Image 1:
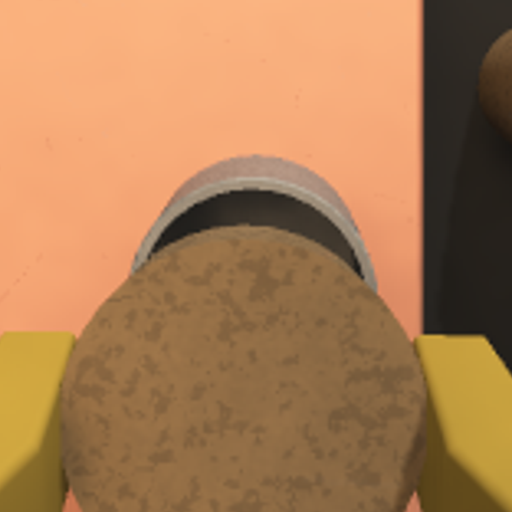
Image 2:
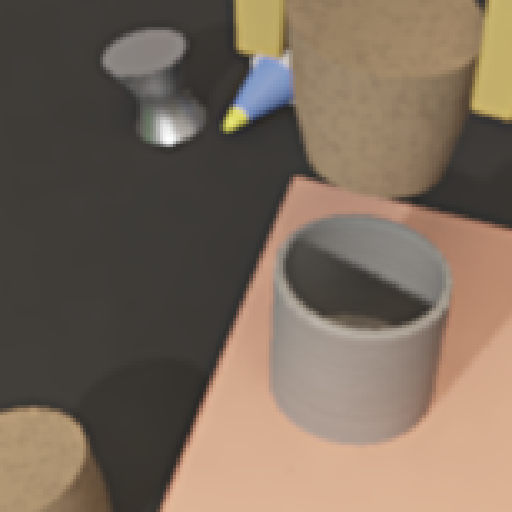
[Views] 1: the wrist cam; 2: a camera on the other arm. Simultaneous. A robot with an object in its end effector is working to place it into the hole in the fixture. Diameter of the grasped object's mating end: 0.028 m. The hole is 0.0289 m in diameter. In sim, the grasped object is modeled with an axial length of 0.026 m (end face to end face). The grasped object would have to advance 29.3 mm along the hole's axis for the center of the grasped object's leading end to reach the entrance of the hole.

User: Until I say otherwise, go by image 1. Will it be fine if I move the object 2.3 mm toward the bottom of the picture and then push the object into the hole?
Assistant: Yes. It's already straight, so go ahead.
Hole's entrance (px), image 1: [252, 302]
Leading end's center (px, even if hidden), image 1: [244, 343]
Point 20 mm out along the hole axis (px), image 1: [248, 342]
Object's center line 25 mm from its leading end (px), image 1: [243, 419]
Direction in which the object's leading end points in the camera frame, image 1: [-0.01, -0.06, 1.00]
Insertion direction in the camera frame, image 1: [0.02, -0.07, 1.00]
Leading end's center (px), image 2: [377, 152]
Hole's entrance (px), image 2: [365, 272]
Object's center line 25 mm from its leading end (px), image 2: [387, 21]
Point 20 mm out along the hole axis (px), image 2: [374, 186]
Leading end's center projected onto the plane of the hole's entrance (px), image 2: [362, 280]
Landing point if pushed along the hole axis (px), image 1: [251, 284]
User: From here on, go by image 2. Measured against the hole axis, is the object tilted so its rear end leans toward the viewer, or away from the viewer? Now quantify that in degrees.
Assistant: 0 degrees
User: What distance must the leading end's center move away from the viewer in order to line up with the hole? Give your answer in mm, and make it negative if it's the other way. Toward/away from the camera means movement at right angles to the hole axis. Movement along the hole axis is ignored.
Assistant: 2.3
